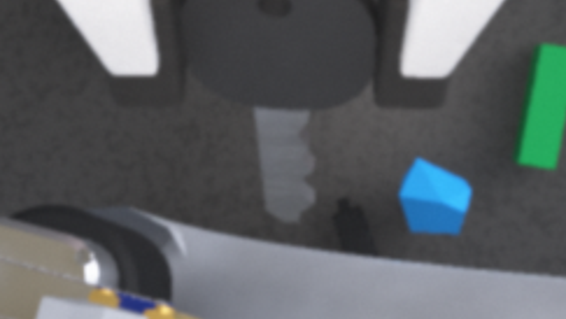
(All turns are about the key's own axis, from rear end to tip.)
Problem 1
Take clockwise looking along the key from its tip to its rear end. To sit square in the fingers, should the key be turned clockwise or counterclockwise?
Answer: Clockwise
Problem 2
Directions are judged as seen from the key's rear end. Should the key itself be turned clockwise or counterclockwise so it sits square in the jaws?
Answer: Counterclockwise
